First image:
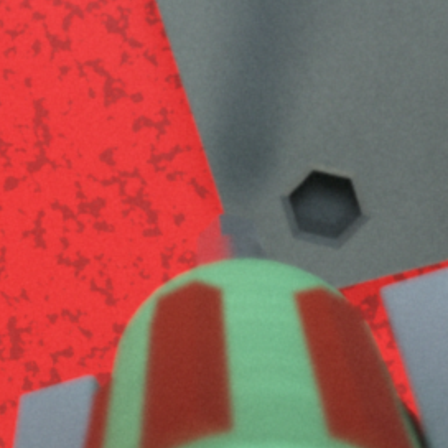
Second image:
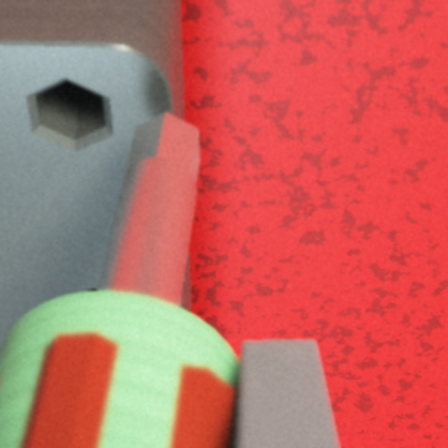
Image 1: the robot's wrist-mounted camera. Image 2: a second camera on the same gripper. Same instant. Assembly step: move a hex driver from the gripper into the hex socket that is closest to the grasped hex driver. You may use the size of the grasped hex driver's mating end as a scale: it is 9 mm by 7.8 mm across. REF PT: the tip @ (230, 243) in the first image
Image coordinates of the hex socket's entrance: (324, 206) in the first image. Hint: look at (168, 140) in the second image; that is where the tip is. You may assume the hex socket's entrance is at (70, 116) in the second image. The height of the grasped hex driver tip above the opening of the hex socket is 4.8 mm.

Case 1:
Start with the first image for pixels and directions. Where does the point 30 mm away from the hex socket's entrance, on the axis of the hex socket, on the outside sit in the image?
(329, 262)
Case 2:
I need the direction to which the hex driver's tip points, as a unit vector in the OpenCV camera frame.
[0.12, -0.17, 0.98]
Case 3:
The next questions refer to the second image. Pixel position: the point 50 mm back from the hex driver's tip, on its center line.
(112, 436)
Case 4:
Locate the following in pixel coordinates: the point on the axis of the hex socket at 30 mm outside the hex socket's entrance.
(47, 291)
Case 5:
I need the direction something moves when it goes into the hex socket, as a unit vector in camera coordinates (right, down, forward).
[-0.02, -0.81, 0.59]
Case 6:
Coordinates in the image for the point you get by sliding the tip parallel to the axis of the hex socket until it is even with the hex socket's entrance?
(170, 114)
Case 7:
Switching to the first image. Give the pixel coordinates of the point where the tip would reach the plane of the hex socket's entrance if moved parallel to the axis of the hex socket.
(233, 235)
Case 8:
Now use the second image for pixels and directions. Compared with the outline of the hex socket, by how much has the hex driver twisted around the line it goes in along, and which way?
Anticlockwise, 2°.
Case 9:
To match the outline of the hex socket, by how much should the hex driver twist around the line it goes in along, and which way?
Clockwise, 2°.
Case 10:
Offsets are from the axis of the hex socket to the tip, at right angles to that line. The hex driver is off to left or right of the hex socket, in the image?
Right
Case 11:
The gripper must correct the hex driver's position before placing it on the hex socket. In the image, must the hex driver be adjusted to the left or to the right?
To the left
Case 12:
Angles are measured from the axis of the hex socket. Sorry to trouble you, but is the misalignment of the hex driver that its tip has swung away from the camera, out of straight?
Yes
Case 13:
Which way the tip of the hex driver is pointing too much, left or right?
It points too much to the right.
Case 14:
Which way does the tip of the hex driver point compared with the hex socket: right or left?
Right
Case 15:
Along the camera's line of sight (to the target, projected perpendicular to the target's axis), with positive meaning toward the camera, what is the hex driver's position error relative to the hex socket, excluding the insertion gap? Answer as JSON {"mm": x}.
{"mm": 2.3}
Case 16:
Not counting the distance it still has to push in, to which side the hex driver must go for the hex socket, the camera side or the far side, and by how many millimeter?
To the far side, 2.3 mm.
